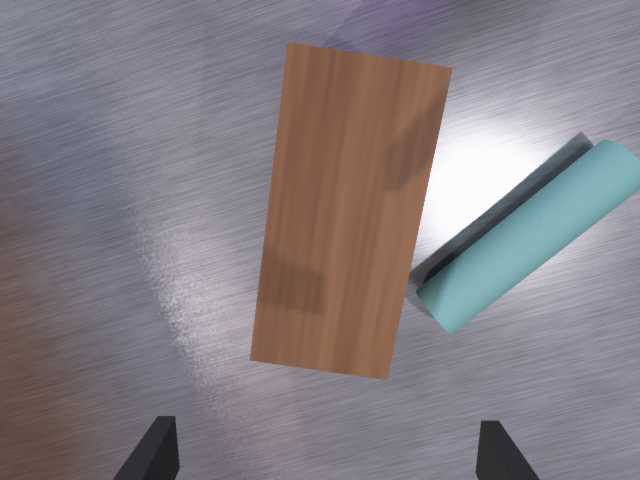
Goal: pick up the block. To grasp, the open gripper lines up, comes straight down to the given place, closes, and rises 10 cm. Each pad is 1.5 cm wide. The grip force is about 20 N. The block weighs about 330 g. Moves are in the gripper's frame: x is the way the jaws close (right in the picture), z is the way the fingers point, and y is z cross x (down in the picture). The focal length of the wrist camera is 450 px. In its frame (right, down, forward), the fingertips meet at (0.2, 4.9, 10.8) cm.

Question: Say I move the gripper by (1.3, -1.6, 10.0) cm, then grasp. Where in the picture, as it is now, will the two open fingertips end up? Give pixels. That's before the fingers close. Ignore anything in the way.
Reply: (277, 257) and (439, 259)

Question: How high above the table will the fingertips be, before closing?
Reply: 5.2 cm

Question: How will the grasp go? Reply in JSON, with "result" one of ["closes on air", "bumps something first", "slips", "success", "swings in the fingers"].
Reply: {"result": "bumps something first"}
